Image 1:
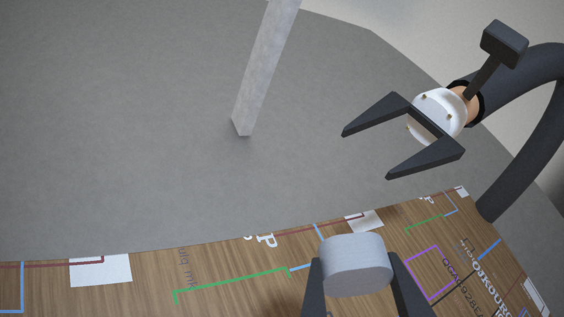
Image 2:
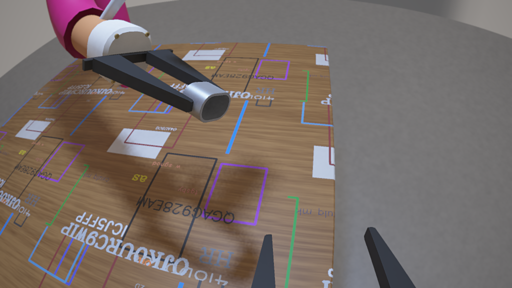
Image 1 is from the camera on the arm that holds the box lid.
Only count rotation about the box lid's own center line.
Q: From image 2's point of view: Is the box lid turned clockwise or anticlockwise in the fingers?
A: clockwise

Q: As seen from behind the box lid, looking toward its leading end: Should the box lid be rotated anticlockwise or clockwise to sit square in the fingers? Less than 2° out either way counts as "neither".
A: clockwise

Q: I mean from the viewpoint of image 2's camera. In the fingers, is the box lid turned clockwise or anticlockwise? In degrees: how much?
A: 6° clockwise

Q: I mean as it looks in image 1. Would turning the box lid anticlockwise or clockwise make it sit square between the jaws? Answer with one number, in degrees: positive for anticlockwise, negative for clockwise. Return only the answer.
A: -6
